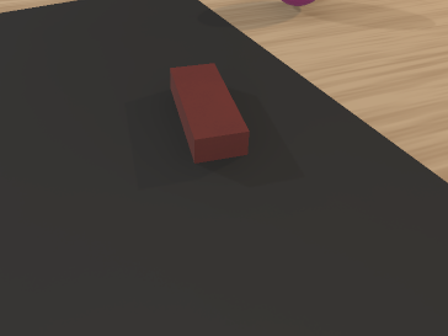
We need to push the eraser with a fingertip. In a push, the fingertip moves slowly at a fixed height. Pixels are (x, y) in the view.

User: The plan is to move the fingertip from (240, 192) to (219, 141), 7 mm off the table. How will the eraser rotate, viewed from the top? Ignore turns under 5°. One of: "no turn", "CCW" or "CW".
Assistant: no turn
